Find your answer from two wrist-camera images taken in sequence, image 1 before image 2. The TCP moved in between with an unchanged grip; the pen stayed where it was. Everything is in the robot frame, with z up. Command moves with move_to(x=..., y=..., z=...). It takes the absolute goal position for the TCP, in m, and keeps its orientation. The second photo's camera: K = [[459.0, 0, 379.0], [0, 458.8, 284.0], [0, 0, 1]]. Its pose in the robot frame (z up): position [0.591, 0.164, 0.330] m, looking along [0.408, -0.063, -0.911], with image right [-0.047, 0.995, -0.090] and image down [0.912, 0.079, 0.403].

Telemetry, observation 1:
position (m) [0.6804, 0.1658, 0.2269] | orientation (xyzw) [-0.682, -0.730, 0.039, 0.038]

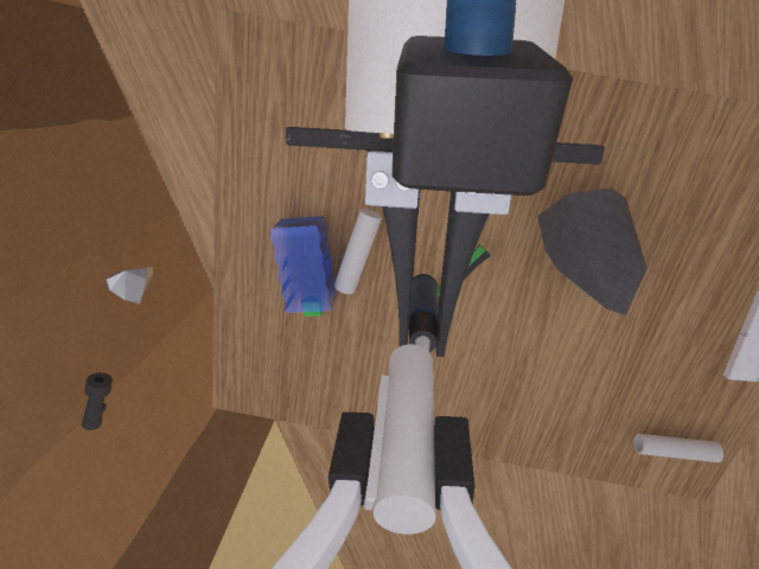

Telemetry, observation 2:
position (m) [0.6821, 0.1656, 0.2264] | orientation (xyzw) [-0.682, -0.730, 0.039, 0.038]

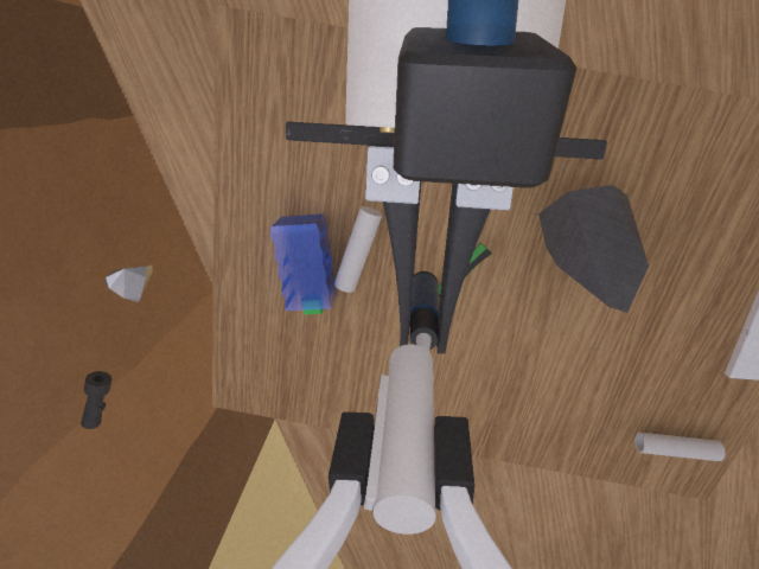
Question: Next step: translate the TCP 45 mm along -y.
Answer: move_to(x=0.6821, y=0.1206, z=0.2264)
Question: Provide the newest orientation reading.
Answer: [-0.682, -0.730, 0.039, 0.038]
